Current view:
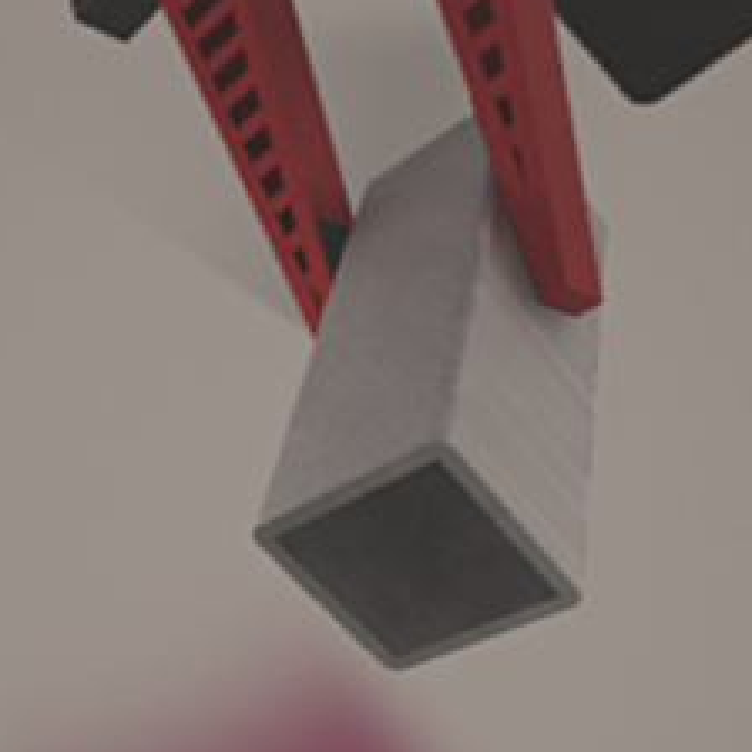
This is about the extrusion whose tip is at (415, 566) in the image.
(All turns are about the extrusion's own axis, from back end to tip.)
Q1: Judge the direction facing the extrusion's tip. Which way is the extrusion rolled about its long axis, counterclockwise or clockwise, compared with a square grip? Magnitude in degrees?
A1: 4° clockwise
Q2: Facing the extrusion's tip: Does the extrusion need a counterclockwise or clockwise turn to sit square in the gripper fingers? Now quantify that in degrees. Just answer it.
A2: 4° counterclockwise
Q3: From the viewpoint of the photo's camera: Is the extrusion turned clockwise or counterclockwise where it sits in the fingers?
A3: clockwise
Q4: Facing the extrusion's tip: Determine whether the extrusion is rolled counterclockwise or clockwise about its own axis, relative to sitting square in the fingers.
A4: clockwise
